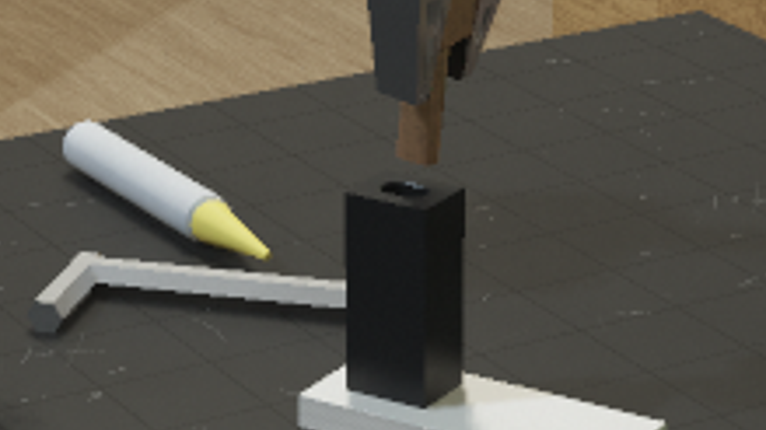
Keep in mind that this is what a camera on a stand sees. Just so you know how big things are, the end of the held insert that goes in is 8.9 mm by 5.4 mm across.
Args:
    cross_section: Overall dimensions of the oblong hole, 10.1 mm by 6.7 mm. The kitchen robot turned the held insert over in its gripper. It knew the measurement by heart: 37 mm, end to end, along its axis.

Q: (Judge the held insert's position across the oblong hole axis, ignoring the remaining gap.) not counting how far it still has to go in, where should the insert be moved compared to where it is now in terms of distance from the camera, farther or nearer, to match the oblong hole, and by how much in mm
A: nearer, 3.5 mm

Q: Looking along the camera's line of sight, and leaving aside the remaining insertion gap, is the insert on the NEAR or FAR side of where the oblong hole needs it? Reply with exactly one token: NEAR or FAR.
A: FAR

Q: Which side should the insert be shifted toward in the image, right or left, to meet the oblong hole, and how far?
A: Left, 2.5 mm
